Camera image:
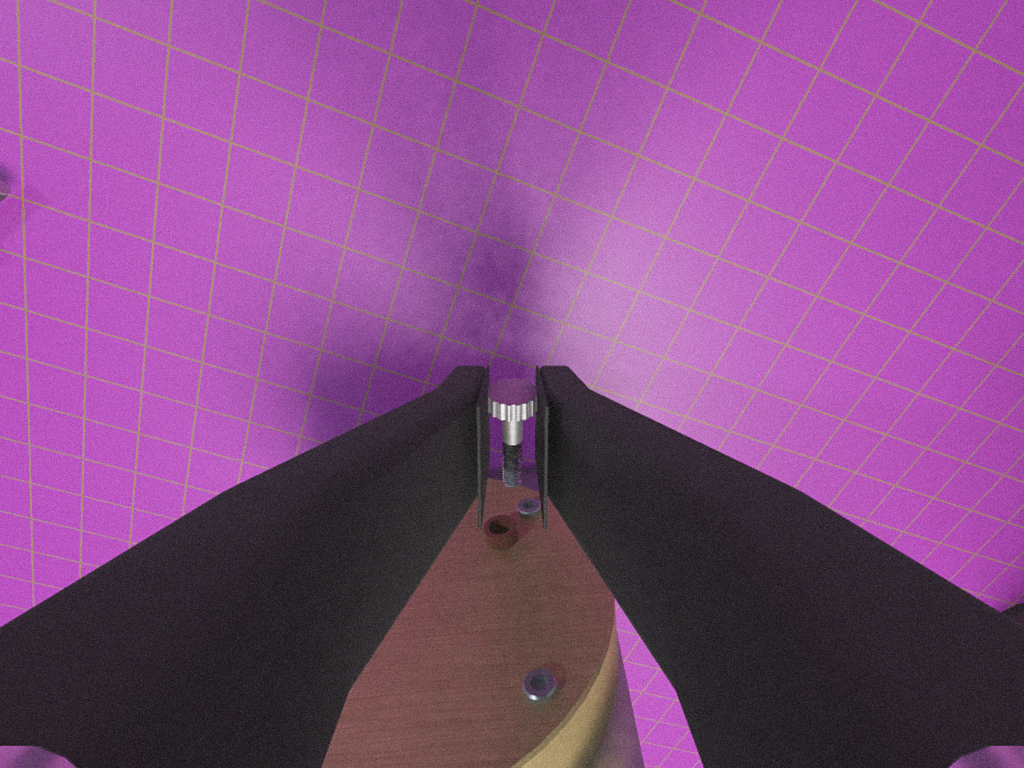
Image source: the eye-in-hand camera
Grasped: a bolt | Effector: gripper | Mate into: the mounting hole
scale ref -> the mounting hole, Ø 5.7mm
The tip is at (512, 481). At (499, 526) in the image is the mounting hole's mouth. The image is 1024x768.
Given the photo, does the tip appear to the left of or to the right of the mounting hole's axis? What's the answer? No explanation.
right

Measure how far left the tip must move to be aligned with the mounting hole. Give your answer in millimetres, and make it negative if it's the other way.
5.0

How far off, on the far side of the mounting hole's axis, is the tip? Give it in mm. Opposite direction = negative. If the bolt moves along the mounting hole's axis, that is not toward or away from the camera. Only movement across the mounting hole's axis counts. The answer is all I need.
7.7

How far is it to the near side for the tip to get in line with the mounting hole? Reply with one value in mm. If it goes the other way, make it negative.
7.7

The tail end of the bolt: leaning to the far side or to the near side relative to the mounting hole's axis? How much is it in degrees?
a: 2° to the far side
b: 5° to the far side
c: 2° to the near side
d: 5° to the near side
d

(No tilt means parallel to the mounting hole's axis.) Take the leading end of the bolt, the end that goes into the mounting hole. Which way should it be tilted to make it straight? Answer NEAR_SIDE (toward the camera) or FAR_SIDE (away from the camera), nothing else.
NEAR_SIDE

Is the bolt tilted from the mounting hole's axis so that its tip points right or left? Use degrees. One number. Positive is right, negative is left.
-7

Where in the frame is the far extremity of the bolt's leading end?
(511, 475)

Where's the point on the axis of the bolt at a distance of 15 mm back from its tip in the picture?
(512, 433)

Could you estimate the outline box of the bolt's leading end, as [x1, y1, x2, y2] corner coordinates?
[503, 475, 521, 487]

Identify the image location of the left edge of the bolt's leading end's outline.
(503, 482)

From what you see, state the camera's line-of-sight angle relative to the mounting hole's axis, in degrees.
49

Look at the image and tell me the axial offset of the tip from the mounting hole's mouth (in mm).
6.9

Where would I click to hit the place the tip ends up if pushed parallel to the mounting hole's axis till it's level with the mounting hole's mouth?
(515, 502)

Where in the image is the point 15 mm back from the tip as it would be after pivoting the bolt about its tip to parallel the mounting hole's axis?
(504, 431)
